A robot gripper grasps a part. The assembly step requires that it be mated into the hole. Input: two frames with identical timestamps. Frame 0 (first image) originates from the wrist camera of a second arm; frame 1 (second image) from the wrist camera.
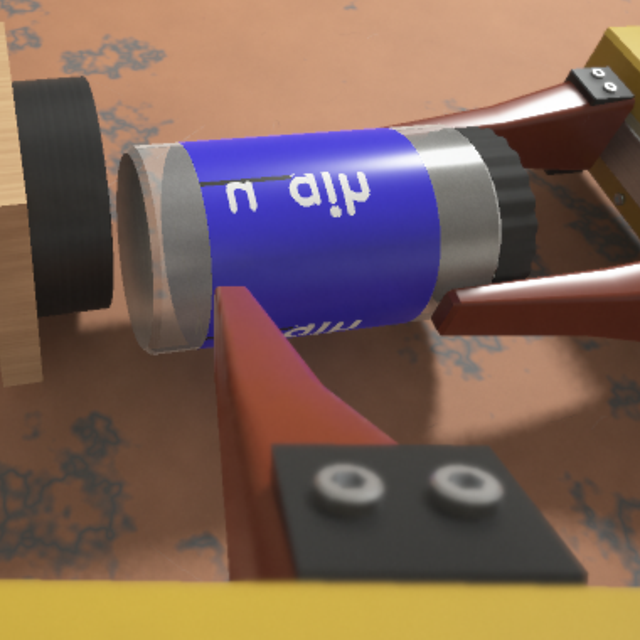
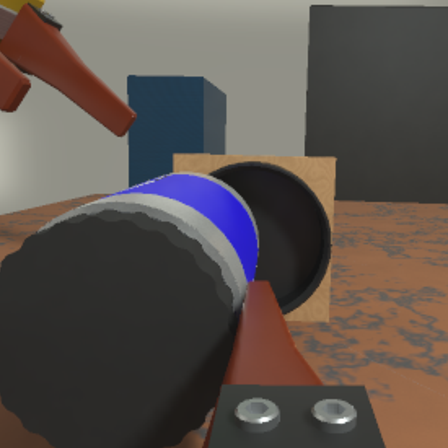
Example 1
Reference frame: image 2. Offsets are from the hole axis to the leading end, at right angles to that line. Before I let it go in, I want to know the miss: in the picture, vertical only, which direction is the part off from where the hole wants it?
Up

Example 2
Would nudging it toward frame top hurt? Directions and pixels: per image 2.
Yes

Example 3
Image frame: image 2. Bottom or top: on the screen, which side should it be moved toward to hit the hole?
bottom

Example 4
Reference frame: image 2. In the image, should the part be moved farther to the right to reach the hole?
Yes

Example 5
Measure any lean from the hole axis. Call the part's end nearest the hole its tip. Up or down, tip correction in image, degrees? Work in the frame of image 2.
Down 2°

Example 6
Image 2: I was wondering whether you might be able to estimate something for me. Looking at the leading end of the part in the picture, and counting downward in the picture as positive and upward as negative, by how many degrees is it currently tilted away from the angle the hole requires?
-2°
